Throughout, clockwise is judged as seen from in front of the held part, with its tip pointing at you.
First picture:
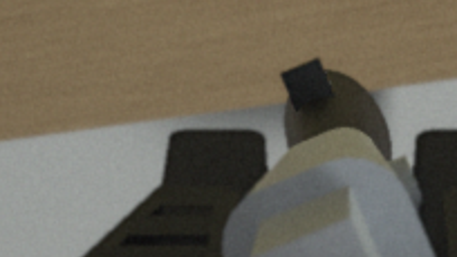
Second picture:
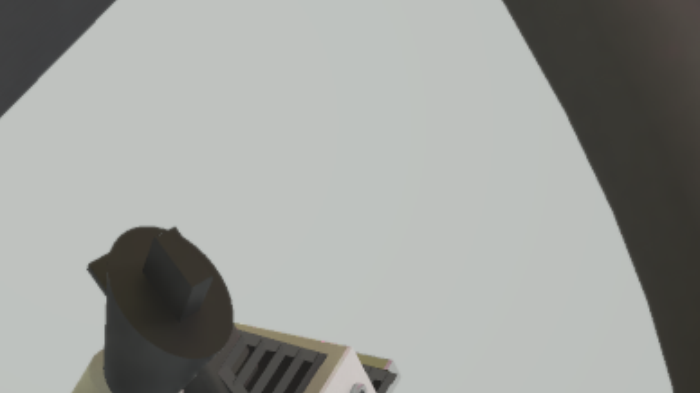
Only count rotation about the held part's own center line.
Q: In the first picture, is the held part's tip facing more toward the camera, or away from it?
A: Away
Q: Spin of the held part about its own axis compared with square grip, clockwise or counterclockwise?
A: Clockwise
